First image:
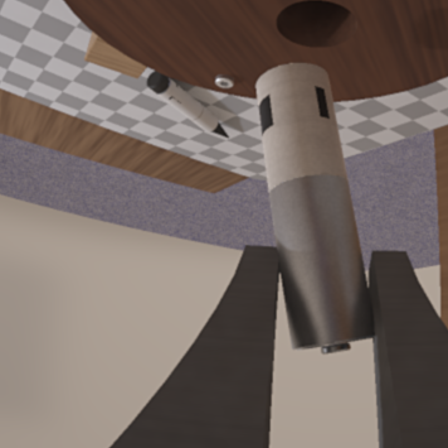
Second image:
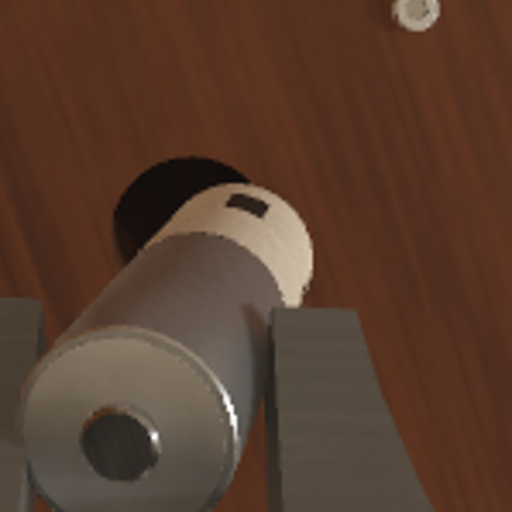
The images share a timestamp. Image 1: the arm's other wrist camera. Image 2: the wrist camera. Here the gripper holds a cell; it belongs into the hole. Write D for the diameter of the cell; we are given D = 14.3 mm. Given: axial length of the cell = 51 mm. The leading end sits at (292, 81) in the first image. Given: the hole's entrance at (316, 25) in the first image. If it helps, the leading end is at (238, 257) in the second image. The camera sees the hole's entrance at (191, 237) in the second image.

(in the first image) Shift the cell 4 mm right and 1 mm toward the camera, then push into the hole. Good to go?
No. Tilt the cell's tail end 10.9 degrees left, pivoting on its leading end. Then make that move, and slide it straight in.
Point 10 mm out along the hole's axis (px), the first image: (314, 66)
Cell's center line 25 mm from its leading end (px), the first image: (311, 203)
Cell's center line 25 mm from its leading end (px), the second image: (192, 329)
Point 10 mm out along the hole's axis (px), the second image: (192, 258)
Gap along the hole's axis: 13 mm
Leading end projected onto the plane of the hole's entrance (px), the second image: (232, 230)
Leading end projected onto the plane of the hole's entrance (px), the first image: (296, 26)
